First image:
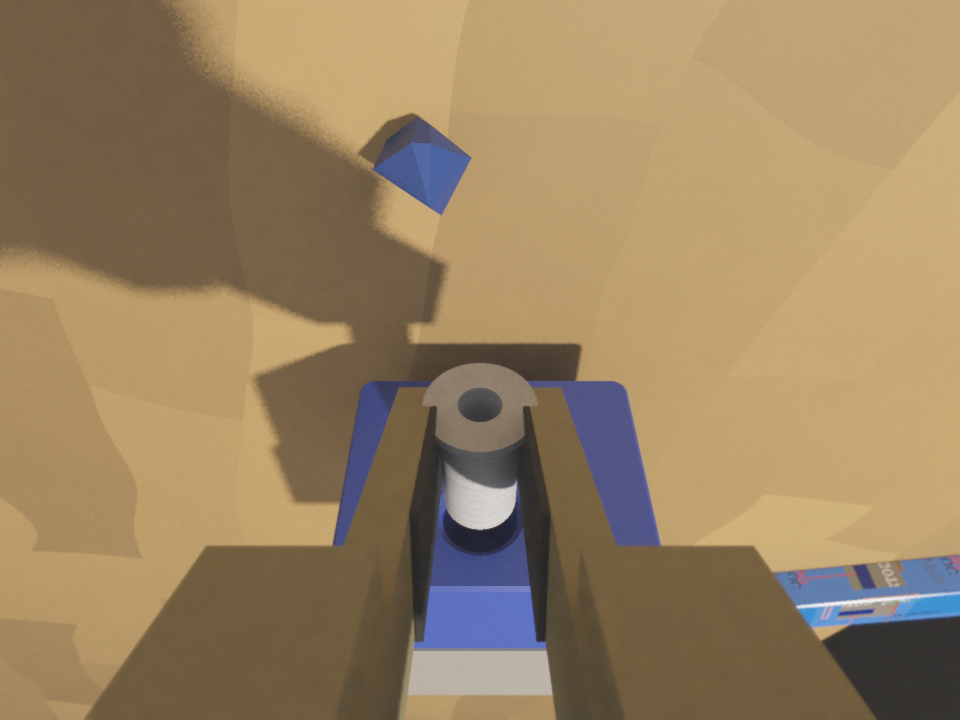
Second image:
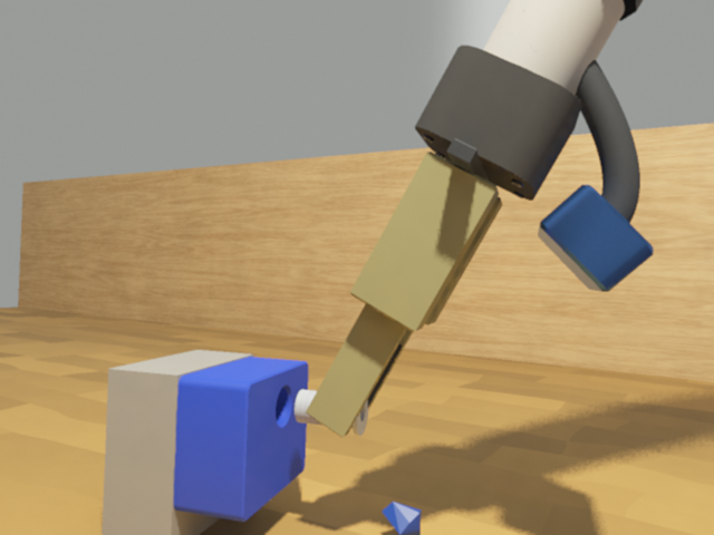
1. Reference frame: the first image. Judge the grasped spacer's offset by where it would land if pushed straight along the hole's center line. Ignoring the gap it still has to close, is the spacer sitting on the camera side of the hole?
Yes
